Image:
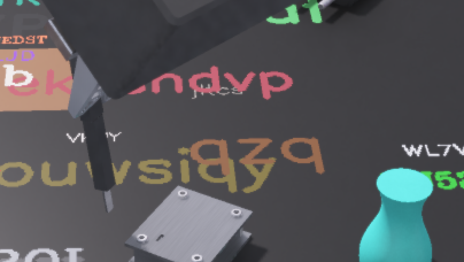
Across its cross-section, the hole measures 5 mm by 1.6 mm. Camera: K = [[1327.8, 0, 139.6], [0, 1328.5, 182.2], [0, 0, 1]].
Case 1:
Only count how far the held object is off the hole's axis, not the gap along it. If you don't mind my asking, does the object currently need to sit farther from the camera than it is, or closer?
closer
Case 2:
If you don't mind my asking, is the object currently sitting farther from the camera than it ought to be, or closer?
farther
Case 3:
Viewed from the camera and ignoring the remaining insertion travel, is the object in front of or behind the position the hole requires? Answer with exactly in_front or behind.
behind
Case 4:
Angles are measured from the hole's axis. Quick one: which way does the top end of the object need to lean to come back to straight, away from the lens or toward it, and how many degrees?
Toward the lens, 6°
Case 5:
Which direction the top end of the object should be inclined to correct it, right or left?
It should be inclined to the right.
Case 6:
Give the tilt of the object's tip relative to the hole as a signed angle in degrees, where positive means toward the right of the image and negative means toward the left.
+7°
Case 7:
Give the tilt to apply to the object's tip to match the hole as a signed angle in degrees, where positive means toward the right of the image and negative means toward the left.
-7°
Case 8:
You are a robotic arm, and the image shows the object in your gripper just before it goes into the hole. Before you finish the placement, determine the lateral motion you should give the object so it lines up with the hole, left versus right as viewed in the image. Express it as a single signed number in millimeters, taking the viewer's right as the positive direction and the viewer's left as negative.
+21.7 mm
